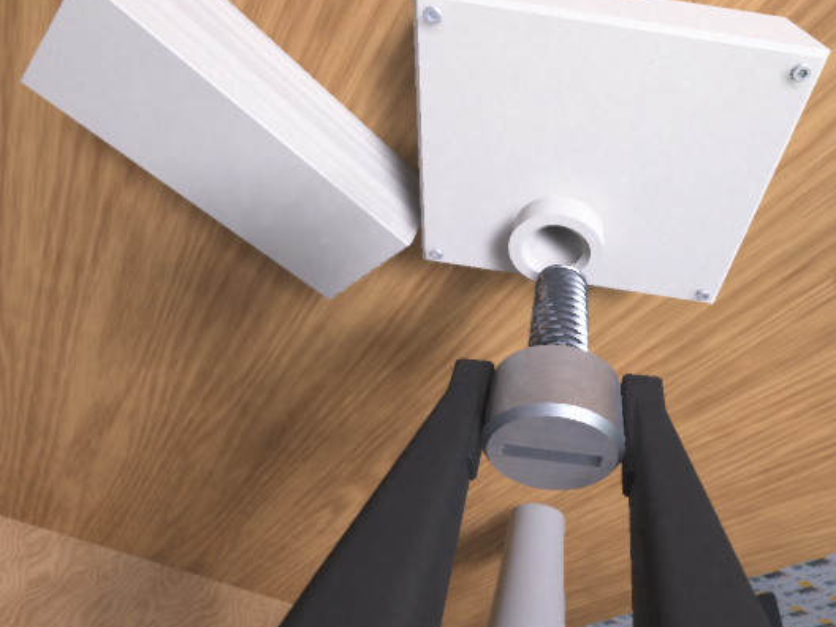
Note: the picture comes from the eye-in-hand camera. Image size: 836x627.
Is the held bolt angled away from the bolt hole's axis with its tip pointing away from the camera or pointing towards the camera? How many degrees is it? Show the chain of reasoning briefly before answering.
If it were straight, the held bolt would be seen about 46° from end-on
It's seen about 43° from end-on
Its tail end leans 46 - 43 = 3° towards the camera, so its tip points away from the camera
Answer: away, 3 degrees

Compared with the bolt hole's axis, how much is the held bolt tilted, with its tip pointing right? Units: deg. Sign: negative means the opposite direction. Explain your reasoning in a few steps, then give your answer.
Tip at (561, 282)
50 mm back along its center line: (552, 450)
If it were straight, that would be at (545, 455)
The difference has a component of 6.3 px right
At about 4.76 px/mm, that's 6.3 / 4.76 = 1.3 mm
Its tail end leans asin(1.3 / 50) = 1° that way, so its tip points left
Answer: -1

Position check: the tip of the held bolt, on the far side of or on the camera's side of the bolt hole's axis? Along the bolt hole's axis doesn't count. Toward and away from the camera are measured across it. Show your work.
Tip at (561, 282), bolt hole at (555, 252)
Gap along the axis ≈ 0.5 mm
Pushed straight in, it lands at (561, 281)
Its miss has a component of 28.2 px away from the camera
Scale that way ≈ 2.46 px/mm
Offset = 28.2 / 2.46 = 11.5 mm
Answer: far side
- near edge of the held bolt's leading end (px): (563, 264)
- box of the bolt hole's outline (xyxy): [527, 230, 583, 272]
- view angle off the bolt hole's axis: 42 degrees
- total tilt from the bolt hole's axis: 3 degrees
